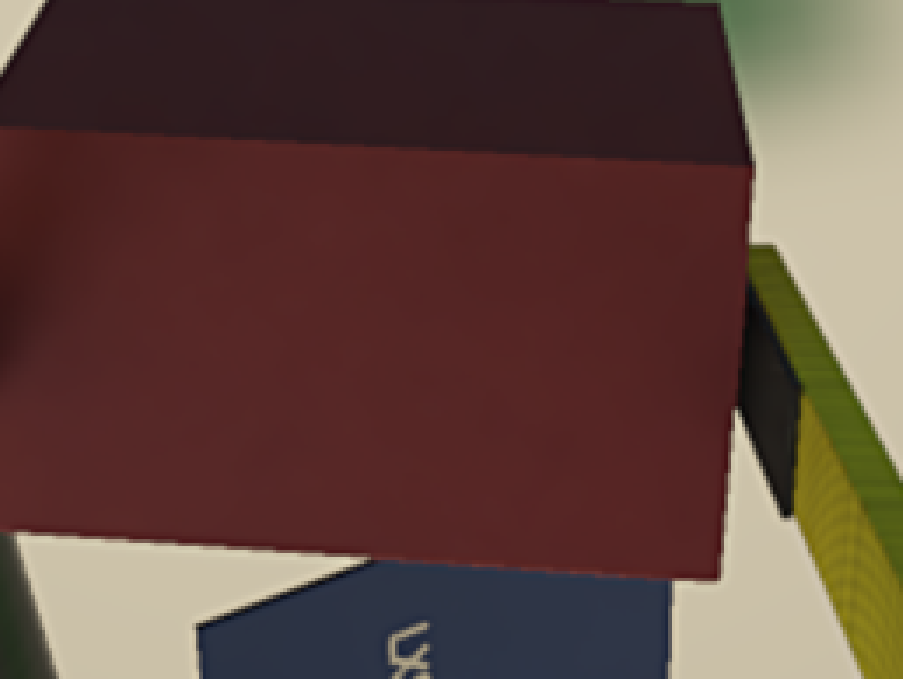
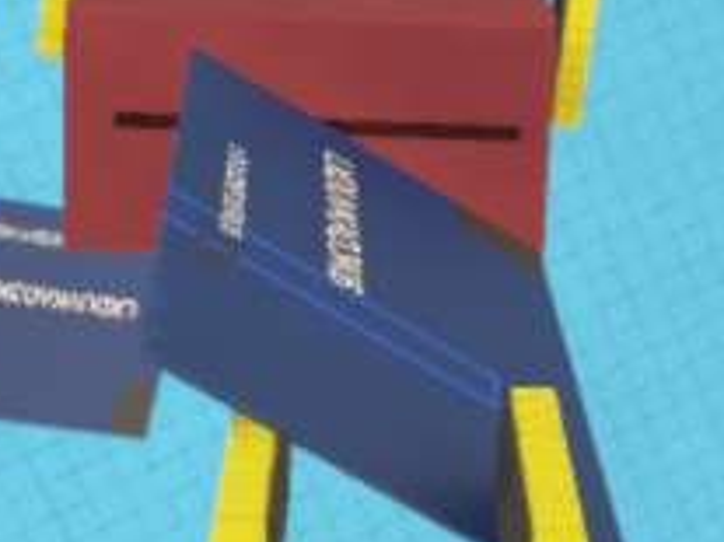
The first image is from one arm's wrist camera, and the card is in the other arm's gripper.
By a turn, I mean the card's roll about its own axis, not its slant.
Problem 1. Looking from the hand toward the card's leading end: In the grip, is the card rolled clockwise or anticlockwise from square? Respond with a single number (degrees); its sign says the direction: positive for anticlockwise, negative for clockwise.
-31
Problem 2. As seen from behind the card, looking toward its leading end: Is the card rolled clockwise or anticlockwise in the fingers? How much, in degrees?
clockwise, 31°
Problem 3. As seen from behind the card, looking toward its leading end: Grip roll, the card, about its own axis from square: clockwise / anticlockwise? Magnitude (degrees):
clockwise, 31°
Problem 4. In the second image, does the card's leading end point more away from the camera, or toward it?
away
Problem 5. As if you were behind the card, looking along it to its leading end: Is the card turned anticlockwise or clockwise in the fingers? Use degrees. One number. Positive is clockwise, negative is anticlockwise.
31
